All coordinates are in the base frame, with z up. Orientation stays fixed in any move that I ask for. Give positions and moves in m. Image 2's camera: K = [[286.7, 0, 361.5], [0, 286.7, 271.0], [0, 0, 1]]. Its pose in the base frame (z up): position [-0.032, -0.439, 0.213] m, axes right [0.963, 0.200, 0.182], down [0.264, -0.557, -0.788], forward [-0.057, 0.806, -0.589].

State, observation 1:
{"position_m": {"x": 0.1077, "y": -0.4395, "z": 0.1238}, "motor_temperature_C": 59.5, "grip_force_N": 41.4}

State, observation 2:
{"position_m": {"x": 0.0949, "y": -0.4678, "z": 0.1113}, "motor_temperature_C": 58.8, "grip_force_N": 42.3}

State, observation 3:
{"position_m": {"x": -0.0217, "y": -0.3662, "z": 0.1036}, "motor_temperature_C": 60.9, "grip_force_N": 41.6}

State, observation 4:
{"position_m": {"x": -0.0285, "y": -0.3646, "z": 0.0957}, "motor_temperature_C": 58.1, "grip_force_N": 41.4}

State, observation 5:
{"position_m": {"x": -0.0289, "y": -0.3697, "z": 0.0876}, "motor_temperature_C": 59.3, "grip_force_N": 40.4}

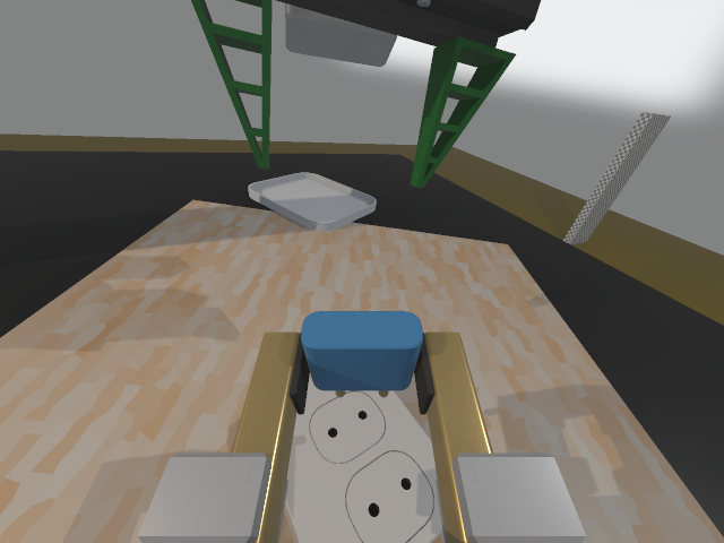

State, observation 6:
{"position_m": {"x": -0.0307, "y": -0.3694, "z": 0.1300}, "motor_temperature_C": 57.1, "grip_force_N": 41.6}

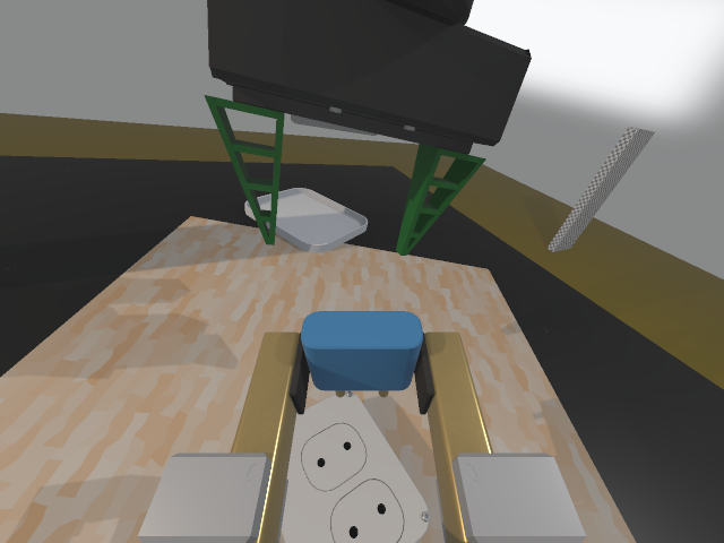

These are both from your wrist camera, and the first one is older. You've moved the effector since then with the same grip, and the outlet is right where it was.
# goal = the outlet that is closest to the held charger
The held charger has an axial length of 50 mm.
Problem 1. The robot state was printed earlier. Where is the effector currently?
{"x": -0.0307, "y": -0.3694, "z": 0.1300}

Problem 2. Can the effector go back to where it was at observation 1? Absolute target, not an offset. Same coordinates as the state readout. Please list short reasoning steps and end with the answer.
Now at {"x": -0.0307, "y": -0.3694, "z": 0.1300}
Move by {"x": 0.1384, "y": -0.0701, "z": -0.0062}
x: -0.0307 + 0.1384 = 0.1077
y: -0.3694 - 0.0701 = -0.4395
z: 0.1300 - 0.0062 = 0.1238
=> {"x": 0.1077, "y": -0.4395, "z": 0.1238}

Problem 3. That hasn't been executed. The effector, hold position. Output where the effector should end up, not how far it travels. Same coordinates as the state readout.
{"x": -0.0307, "y": -0.3694, "z": 0.1300}
